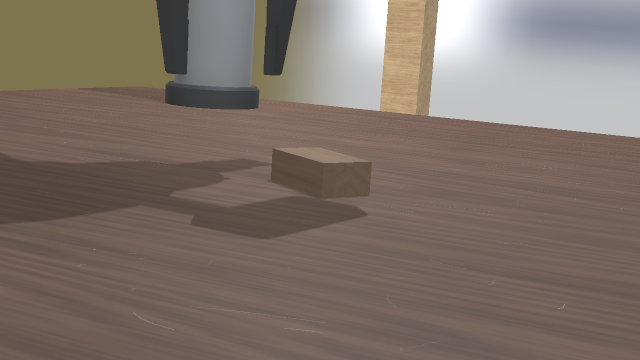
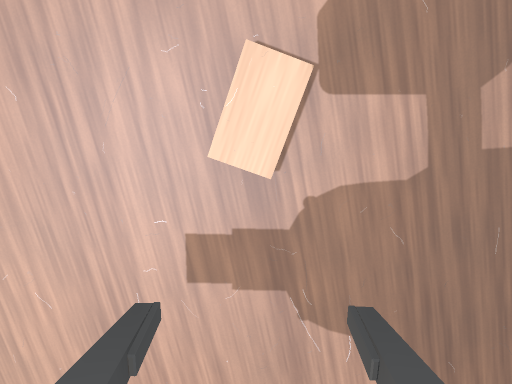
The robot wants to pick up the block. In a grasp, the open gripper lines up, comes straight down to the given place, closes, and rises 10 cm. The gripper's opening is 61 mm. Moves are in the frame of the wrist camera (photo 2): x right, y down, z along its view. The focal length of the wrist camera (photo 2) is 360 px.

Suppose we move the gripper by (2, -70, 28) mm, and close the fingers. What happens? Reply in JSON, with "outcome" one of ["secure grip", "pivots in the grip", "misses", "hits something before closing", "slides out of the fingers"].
{"outcome": "secure grip"}
